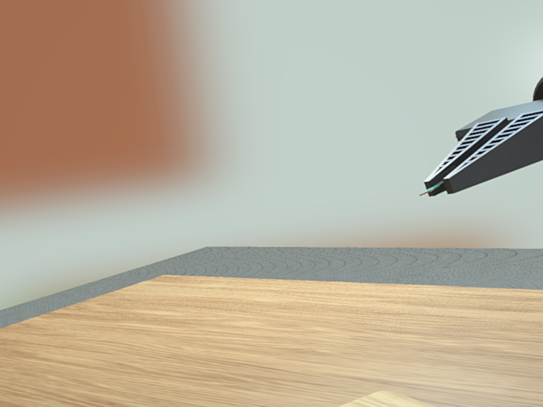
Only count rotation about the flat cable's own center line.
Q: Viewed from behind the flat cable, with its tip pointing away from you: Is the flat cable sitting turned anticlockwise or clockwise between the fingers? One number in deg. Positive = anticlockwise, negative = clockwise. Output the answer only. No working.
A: -12

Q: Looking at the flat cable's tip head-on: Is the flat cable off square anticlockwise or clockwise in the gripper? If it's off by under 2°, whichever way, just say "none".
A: anticlockwise
